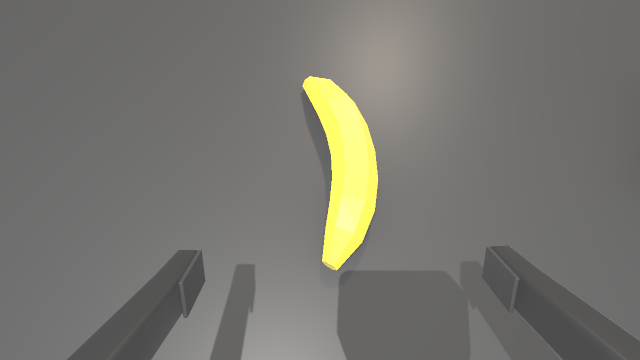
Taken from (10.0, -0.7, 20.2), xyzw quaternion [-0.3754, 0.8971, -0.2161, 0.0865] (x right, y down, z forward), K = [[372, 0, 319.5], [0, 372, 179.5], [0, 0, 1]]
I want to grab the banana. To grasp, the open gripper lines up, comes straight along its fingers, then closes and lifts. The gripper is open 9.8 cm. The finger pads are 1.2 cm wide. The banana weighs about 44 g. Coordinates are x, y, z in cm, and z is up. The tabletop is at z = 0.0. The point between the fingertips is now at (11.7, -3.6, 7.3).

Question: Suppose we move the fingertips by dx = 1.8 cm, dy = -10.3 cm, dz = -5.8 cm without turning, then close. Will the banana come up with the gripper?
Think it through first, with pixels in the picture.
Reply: Open fingertips: (353, 146) and (517, 145)
Their height above the table: 1.5 cm
Way in: a finger hits the banana at (344, 163).
Answer: No
